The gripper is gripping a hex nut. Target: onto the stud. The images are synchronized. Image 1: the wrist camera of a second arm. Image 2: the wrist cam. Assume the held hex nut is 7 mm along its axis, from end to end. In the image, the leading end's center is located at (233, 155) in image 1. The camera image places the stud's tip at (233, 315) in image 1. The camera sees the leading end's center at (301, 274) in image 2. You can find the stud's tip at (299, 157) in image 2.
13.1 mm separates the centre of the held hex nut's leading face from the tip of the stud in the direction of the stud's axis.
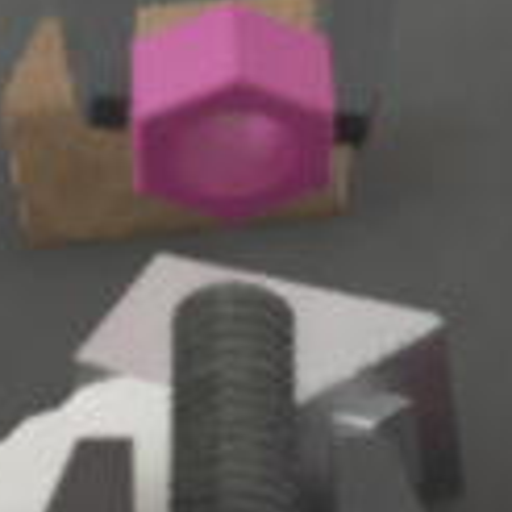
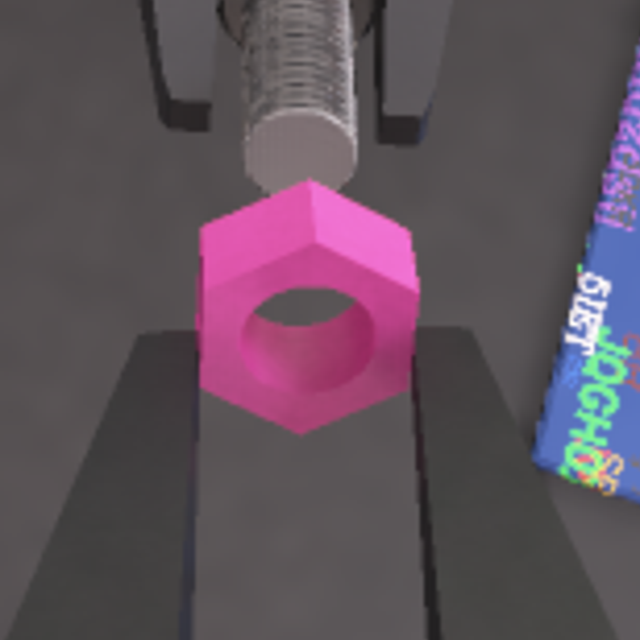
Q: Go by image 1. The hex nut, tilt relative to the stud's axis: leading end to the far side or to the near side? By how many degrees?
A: Far side, 1 degree

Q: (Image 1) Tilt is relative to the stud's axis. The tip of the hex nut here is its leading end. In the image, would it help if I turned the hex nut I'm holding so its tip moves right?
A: No

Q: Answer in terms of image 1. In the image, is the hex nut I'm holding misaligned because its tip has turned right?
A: Yes
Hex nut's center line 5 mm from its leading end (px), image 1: (229, 98)
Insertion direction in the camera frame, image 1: [0.00, 0.80, -0.60]
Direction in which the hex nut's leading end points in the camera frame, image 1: [0.05, 0.80, -0.59]
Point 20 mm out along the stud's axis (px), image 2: (302, 343)
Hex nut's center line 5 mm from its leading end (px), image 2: (306, 322)
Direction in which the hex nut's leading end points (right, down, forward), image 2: [-0.08, -0.58, 0.81]
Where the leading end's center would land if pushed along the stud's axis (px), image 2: (299, 156)
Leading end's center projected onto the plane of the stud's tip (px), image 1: (233, 314)

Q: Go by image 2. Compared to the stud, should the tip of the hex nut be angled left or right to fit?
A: Right.
